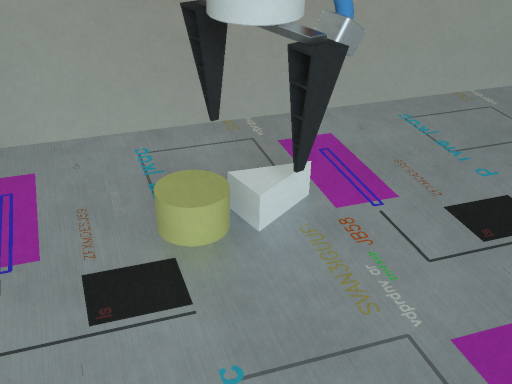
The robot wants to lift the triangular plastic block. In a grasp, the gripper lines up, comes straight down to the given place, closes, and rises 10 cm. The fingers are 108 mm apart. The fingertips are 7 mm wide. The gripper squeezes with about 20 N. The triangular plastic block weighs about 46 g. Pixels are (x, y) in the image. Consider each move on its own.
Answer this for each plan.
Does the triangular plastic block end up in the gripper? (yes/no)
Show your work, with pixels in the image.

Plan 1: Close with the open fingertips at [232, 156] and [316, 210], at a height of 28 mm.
Way in: clear.
The fingers overlap it by 5 mm from their tips.
Width at the pads: 30 mm
Once gripped, the pads press on it about 20° from head-on.
Weight: about 46 g
Center of mass: [266, 193], 3 mm horizontally from the middle of where it's gripped
The pads can hold that.
Answer: yes

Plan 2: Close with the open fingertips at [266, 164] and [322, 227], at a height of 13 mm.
Way in: clear.
The fingers overlap it by 20 mm from their tips.
Width at the pads: 18 mm
Once gripped, the pads press on it about 20° from head-on.
Weight: about 46 g
Center of mass: [266, 193], 22 mm horizontally from the middle of where it's gripped
The pads can hold that.
Answer: yes
